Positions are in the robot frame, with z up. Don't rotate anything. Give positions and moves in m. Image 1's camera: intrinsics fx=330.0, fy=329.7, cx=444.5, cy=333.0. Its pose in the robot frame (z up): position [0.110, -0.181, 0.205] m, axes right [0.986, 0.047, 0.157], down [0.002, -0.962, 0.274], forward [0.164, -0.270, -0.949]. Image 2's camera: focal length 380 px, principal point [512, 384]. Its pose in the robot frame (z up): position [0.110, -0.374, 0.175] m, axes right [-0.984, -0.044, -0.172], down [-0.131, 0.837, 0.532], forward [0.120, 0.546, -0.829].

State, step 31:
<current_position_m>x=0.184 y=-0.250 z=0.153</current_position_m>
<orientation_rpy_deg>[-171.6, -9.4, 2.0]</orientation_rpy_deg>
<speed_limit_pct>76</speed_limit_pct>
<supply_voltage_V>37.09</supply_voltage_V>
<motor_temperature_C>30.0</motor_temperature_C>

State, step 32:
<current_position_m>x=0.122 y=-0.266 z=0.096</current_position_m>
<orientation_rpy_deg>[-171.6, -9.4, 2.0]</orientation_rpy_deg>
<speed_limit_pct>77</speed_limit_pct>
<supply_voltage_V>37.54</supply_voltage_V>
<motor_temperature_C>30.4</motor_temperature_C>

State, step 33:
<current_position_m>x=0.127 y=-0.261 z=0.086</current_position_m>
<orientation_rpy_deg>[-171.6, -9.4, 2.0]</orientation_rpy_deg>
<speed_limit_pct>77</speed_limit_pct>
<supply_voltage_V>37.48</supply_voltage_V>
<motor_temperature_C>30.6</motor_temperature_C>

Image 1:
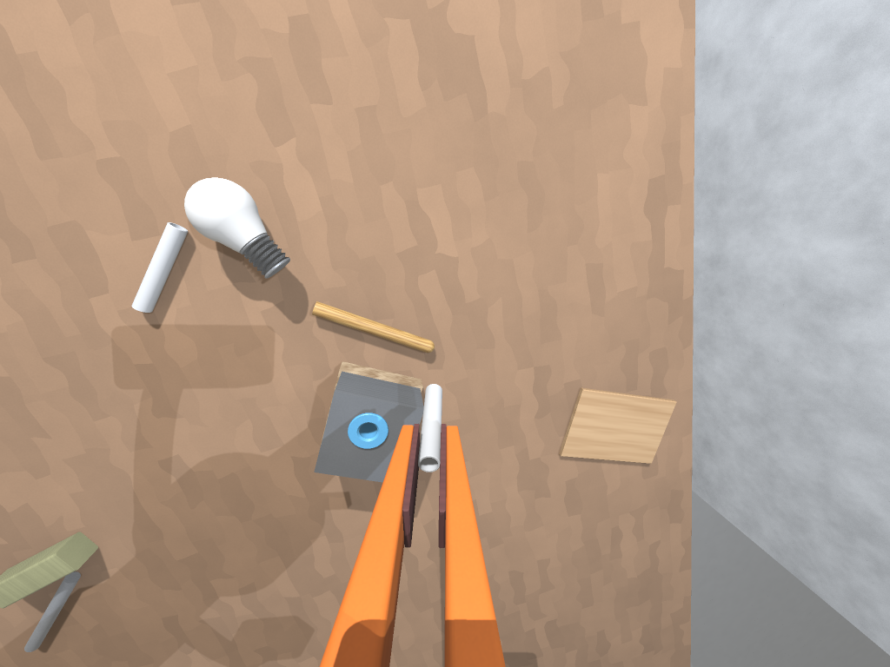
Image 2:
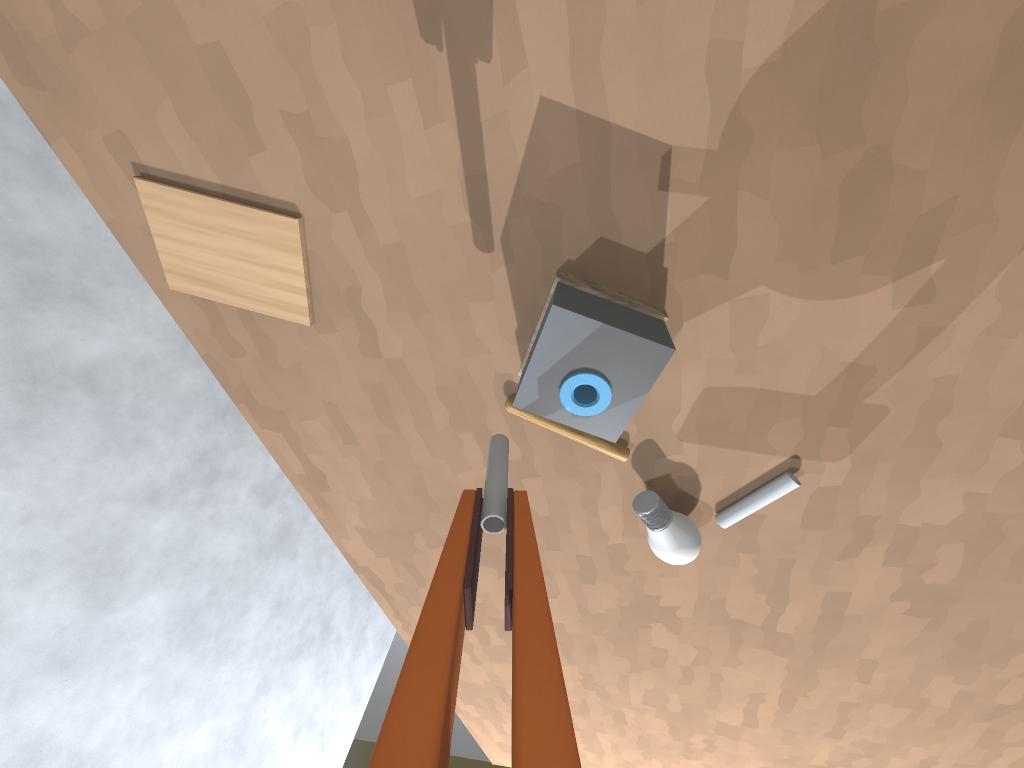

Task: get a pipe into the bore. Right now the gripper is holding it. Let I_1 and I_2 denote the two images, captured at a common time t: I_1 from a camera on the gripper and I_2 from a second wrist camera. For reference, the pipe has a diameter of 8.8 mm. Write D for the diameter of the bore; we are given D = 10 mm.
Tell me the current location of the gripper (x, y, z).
x=0.127 y=-0.261 z=0.086
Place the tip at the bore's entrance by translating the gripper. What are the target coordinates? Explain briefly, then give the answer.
Now at x=0.127 y=-0.261 z=0.086
Move by x=-0.035 y=-0.027 z=-0.007
x: 0.127 - 0.035 = 0.092
y: -0.261 - 0.027 = -0.288
z: 0.086 - 0.007 = 0.079
=> x=0.092 y=-0.288 z=0.079
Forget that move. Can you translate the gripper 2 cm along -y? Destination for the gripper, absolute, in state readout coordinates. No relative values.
x=0.127 y=-0.281 z=0.086
